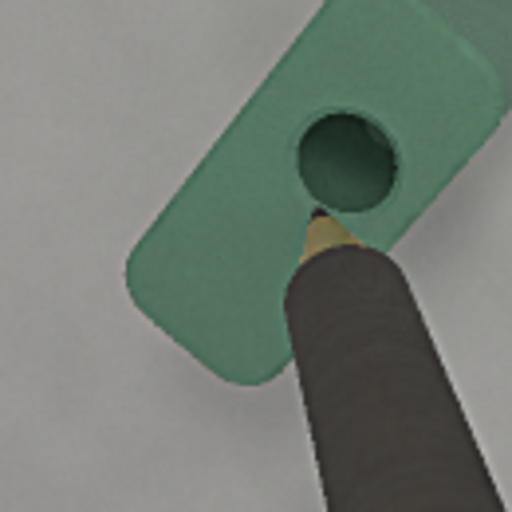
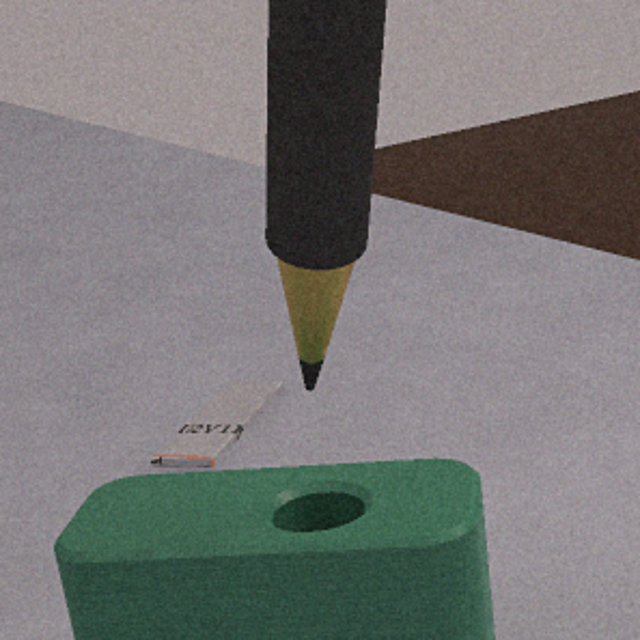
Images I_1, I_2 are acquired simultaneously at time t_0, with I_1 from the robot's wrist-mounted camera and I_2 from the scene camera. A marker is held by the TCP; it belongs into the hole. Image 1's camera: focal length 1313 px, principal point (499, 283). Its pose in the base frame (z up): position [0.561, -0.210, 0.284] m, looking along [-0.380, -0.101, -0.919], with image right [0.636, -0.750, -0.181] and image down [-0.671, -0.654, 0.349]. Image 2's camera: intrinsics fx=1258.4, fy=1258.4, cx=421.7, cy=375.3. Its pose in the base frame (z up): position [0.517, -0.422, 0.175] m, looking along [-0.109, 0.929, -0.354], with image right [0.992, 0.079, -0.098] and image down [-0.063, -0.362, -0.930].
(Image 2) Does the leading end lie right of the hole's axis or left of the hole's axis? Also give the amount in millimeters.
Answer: 1.7 mm right

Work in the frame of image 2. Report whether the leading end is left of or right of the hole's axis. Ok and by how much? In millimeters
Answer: 1.7 mm right

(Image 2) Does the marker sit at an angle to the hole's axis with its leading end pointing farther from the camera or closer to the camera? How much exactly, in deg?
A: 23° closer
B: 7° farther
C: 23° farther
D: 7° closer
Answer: C

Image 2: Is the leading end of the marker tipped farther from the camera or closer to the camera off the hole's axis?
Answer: Farther

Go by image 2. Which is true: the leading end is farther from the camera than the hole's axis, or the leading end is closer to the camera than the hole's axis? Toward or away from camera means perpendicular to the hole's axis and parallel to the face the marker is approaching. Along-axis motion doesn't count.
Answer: Closer

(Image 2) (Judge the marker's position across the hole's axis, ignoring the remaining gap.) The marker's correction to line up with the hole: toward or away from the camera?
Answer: Away

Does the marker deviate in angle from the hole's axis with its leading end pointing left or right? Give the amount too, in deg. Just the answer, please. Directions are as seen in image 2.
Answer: 8° left

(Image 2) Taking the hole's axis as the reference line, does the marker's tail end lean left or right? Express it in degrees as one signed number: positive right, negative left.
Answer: 8
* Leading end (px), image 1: (318, 210)
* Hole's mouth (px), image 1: (343, 166)
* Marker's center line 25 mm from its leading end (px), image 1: (337, 272)
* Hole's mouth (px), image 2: (317, 505)
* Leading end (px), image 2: (310, 387)
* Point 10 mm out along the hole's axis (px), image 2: (311, 460)
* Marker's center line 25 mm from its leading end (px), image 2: (314, 285)
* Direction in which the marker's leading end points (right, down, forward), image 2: [-0.09, 0.73, 0.68]
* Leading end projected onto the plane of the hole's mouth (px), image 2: (327, 511)
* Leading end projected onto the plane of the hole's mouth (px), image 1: (363, 167)

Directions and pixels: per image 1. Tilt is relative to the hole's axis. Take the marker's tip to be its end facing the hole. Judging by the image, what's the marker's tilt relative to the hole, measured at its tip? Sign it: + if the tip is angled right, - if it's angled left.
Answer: -24°
